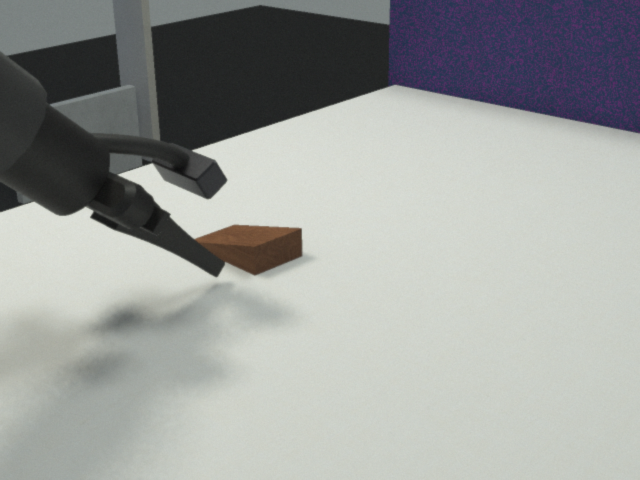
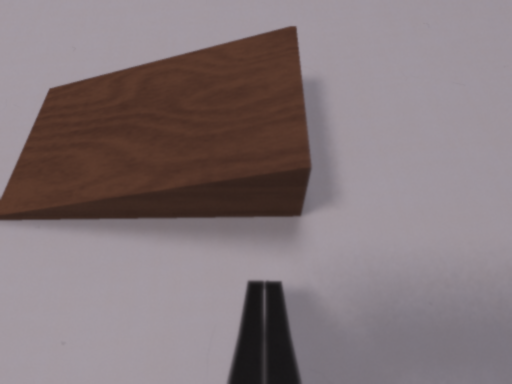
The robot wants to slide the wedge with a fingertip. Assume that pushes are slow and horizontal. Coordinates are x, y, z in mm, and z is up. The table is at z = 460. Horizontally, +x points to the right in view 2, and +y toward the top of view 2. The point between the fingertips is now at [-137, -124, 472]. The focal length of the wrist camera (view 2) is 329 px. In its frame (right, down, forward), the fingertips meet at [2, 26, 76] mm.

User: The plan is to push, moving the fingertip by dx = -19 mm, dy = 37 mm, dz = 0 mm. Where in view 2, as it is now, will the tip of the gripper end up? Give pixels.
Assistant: [197, 171]

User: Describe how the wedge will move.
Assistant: It slides along with almost no turn.
